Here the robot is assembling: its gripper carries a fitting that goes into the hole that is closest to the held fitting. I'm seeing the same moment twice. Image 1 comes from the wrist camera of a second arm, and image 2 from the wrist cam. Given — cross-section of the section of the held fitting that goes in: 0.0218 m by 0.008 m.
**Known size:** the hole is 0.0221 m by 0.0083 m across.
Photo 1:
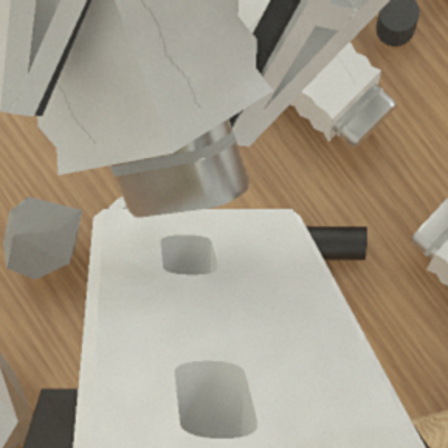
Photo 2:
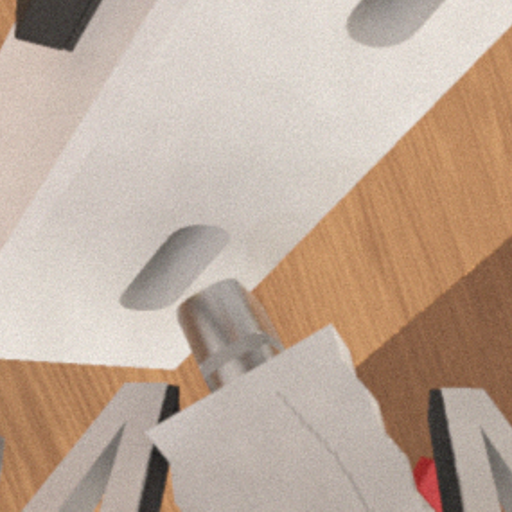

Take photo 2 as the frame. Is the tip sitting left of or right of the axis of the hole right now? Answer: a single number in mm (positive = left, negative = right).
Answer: -5
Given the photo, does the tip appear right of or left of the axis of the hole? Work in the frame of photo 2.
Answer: right
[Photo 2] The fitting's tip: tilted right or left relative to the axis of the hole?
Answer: left
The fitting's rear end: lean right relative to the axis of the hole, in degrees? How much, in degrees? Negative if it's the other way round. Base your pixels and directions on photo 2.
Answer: 18
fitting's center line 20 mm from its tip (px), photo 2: x=298, y=466
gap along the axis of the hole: 10 mm
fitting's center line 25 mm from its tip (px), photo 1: x=125, y=31
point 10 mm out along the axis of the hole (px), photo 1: x=189, y=189
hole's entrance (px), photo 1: x=188, y=253
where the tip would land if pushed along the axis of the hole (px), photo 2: x=209, y=232
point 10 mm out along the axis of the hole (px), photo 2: x=180, y=340
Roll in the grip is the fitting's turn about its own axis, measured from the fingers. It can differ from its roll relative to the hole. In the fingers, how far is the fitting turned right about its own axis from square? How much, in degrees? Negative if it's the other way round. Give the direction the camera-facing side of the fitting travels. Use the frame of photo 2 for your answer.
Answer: -8
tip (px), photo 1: x=189, y=202
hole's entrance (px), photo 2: x=172, y=270
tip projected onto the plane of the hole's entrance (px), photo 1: x=187, y=271
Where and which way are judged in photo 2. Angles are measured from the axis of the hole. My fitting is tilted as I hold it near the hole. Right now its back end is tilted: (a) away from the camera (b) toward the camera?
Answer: a
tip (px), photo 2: x=219, y=306
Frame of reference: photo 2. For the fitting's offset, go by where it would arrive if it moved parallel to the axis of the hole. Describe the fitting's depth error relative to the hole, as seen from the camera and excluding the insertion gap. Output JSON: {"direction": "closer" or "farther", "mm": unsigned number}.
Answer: {"direction": "closer", "mm": 8}
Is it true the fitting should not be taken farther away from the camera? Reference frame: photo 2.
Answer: No
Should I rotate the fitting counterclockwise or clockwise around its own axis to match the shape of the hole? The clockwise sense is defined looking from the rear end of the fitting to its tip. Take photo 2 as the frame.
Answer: clockwise
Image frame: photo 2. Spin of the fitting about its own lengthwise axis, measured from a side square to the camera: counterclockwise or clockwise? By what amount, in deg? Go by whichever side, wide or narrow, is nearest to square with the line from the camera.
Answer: counterclockwise, 7 degrees
